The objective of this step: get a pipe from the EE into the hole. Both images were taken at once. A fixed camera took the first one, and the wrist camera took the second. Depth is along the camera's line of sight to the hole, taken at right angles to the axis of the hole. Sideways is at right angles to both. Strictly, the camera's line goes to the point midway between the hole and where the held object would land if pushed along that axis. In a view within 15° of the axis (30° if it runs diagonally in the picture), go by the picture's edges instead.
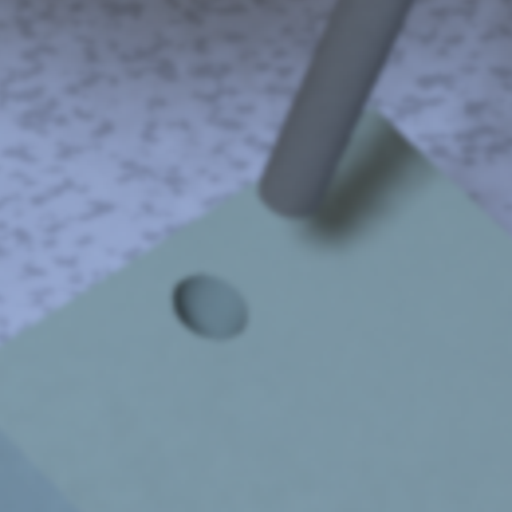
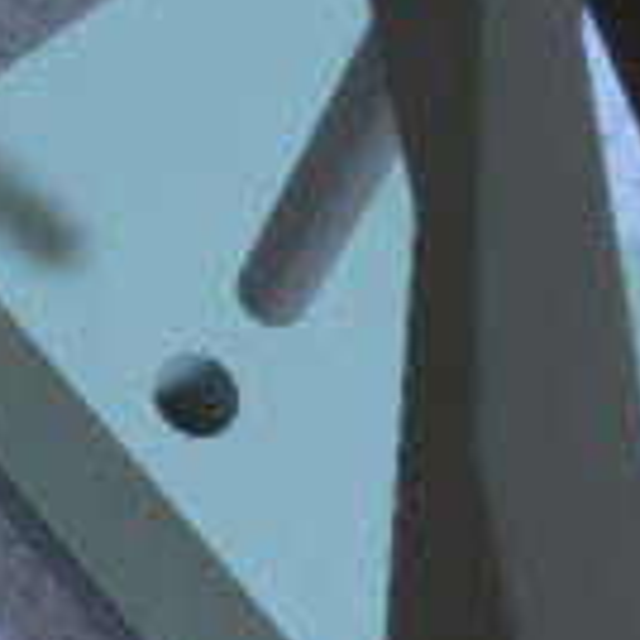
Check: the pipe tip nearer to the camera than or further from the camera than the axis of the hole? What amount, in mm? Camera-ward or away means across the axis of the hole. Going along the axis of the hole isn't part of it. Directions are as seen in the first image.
2.5 mm nearer
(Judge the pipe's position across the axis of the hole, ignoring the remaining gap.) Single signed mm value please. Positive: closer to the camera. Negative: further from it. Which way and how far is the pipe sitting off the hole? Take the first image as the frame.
2.5
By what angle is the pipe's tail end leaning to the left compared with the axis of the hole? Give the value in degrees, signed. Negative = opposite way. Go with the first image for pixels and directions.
4
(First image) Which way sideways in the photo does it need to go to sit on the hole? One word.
left
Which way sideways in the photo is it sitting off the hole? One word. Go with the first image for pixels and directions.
right
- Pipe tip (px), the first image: (288, 193)
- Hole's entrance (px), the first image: (210, 307)
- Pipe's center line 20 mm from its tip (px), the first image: (339, 80)
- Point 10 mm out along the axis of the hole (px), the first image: (237, 259)
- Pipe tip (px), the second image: (272, 291)
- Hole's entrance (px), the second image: (196, 394)
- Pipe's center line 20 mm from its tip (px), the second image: (316, 213)
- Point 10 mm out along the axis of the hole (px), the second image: (213, 357)
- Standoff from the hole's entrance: 26.9 mm
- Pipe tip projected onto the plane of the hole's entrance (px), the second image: (221, 395)
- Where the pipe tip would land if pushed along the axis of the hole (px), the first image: (213, 326)
